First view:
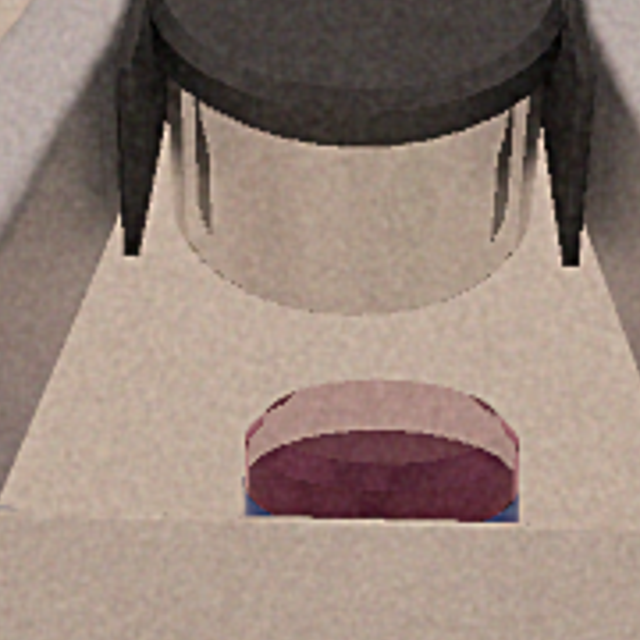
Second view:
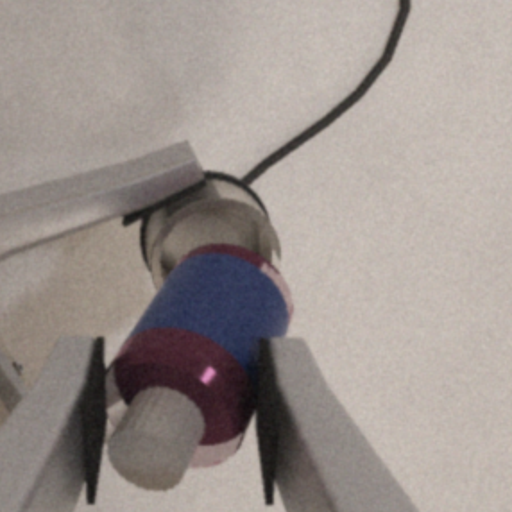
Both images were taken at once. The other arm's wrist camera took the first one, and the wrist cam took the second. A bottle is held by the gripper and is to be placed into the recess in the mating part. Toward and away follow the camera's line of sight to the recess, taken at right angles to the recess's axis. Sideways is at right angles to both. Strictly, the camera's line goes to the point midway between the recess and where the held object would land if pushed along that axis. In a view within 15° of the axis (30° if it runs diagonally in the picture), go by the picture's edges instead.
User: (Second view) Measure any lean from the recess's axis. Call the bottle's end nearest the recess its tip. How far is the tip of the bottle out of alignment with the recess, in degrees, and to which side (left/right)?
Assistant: 28 degrees, right
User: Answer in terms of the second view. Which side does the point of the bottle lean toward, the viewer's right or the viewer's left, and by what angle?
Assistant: The viewer's right, 28°
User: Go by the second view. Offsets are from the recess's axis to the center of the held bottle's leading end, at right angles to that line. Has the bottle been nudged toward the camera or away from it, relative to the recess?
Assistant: Toward it
